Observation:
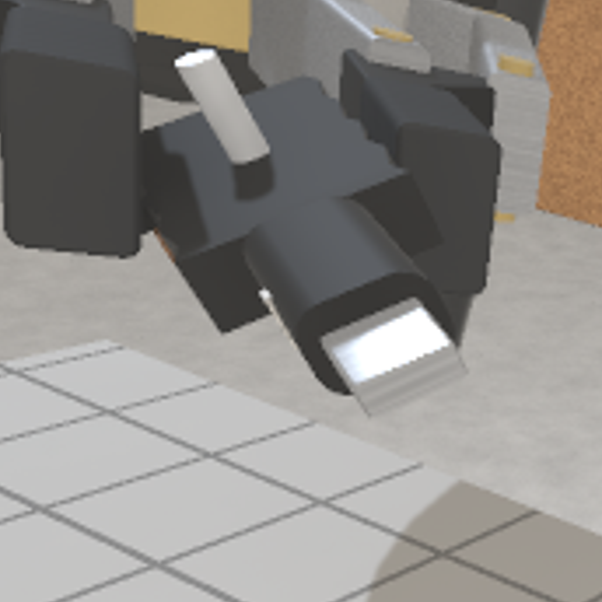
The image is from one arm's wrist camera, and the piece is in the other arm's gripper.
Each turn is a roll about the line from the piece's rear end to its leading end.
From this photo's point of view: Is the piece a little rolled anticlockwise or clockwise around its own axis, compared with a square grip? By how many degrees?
30.2° anticlockwise
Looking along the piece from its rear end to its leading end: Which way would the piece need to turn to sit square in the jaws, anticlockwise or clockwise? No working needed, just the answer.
anticlockwise
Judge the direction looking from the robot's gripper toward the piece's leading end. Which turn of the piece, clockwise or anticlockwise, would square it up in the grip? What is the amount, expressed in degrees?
30.2° anticlockwise
